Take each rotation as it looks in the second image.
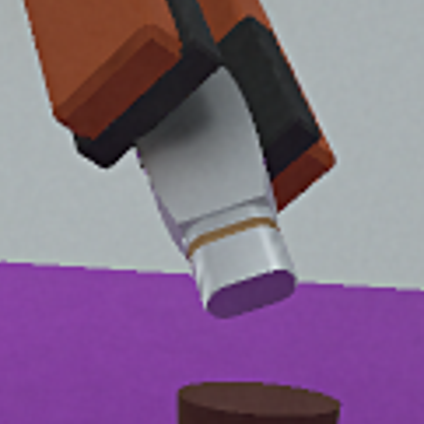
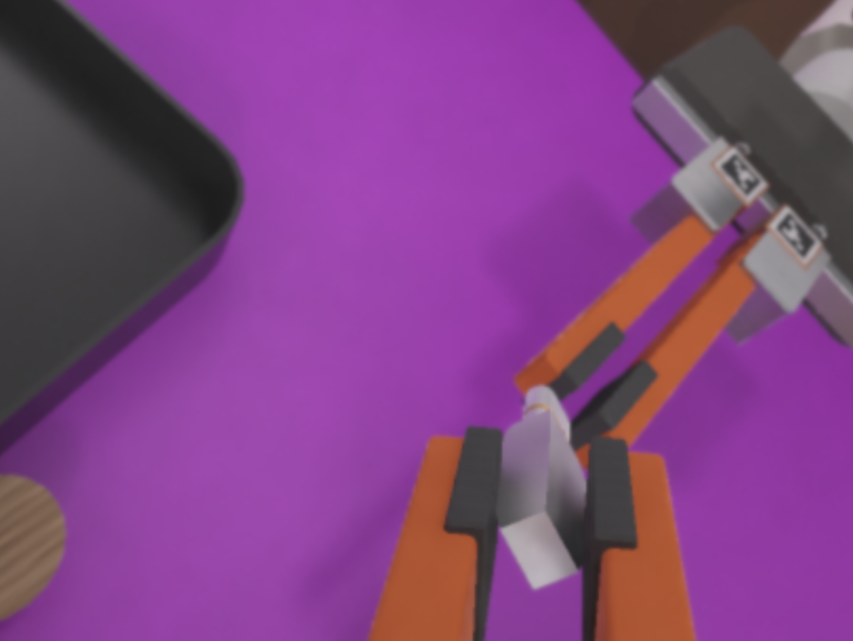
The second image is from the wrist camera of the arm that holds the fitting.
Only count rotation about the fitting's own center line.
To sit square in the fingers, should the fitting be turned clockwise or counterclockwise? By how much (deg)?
clockwise, 30 degrees
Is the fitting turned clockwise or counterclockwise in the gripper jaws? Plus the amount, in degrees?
counterclockwise, 30 degrees
